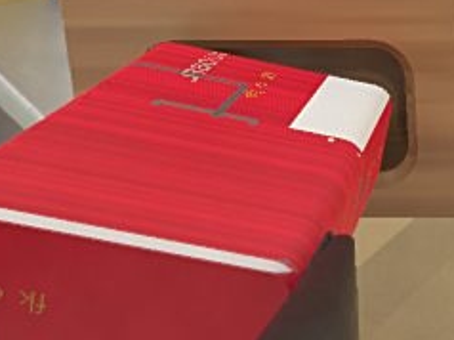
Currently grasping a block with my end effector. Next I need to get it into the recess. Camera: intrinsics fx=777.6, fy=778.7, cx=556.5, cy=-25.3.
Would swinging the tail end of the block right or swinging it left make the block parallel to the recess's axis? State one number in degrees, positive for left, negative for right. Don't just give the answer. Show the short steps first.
Leading end at [267, 115]
50 mm back along its center line: [99, 310]
If it were straight, that would be at [79, 305]
The difference has a component of 19.7 px right
At about 9.84 px/mm, that's 19.7 / 9.84 = 2.0 mm
Its tail end leans asin(2.0 / 50) = 2° that way, so its leading end points left
=> 2
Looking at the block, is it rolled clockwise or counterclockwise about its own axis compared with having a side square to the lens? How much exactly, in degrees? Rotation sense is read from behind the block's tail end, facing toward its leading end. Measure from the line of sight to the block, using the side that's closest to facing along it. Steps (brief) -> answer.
Across its leading end, its midline runs from [152, 92] to [380, 139]
Square to the camera, that would run from [173, 43] to [357, 184]
So it's rolled about 28° counterclockwise
=> 28° counterclockwise
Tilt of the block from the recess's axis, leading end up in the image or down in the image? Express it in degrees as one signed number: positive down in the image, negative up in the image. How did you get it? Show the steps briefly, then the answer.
Leading end at [267, 115]
50 mm back along its center line: [99, 310]
If it were straight, that would be at [79, 305]
The difference has a component of 5.6 px down in the image
At about 8.96 px/mm, that's 5.6 / 8.96 = 0.6 mm
Its tail end leans asin(0.6 / 50) = 1° that way, so its leading end points up in the image
=> -1
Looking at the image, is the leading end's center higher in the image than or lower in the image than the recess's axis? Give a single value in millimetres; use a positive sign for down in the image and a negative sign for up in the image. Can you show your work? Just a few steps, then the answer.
Leading end at [267, 115], recess at [277, 115]
Gap along the axis ≈ 2.8 mm
Pushed straight in, it lands at [274, 109]
Its miss has a component of 6.4 px up in the image
Scale that way ≈ 5.67 px/mm
Offset = 6.4 / 5.67 = 1.1 mm
=> -1.1
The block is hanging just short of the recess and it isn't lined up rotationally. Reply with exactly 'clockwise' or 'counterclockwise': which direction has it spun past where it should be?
clockwise
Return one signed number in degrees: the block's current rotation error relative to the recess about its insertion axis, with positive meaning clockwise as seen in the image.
14
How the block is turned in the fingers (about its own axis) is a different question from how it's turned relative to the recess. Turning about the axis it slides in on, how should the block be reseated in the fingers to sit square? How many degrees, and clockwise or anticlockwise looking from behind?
14 degrees anticlockwise
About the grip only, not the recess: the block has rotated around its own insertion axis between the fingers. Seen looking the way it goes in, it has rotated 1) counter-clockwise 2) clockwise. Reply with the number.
2
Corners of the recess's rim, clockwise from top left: [143, 52], [400, 51], [407, 177], [159, 178]
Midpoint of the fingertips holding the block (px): [147, 247]
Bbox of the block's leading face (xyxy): [146, 42, 390, 185]
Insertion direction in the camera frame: [0.02, -0.20, 0.98]
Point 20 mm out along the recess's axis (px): [225, 169]
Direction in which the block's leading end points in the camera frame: [-0.02, -0.22, 0.98]
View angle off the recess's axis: 30°
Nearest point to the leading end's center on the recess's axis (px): [271, 122]
